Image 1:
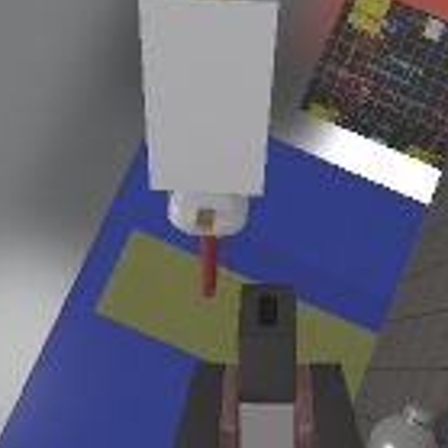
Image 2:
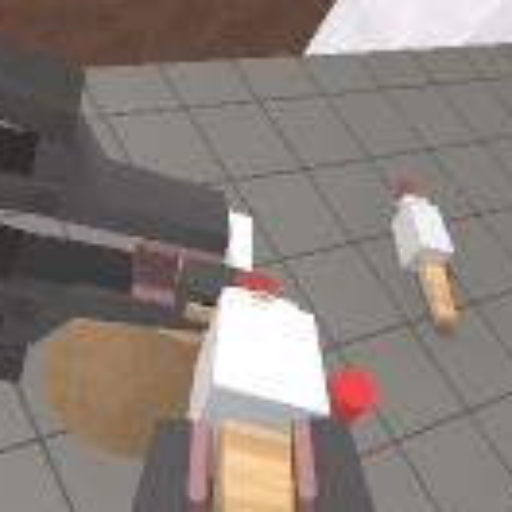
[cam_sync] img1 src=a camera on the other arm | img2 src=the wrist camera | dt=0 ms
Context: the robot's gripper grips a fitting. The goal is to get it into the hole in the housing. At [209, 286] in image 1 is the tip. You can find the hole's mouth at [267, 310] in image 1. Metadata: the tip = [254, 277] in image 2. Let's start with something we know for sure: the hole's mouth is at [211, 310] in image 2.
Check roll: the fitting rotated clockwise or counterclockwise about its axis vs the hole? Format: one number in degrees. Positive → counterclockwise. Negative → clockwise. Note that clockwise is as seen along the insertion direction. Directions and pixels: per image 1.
-1
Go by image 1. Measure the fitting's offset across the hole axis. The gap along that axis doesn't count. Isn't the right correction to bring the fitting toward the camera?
Yes
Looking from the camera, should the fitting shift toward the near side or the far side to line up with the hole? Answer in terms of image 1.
Near side
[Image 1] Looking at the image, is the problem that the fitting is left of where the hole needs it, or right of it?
It's left of it.
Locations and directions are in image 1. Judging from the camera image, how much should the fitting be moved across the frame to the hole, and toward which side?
9.0 mm toward the right
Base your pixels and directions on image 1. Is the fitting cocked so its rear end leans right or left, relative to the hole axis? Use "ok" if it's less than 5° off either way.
ok
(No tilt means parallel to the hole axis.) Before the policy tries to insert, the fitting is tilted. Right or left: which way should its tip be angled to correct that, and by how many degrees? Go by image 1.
Right, 3 degrees
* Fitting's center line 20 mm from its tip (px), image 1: [211, 173]
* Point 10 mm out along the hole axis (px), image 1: [267, 254]
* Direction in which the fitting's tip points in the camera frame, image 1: [-0.05, 0.89, 0.45]
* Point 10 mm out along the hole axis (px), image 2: [210, 337]
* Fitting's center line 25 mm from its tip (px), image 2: [253, 353]
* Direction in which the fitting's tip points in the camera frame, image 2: [0.03, -0.45, 0.89]
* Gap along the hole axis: 0.4 mm
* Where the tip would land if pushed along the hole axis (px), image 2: [254, 276]
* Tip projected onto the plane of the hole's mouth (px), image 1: [209, 288]
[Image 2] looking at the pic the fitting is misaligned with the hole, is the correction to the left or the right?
to the left
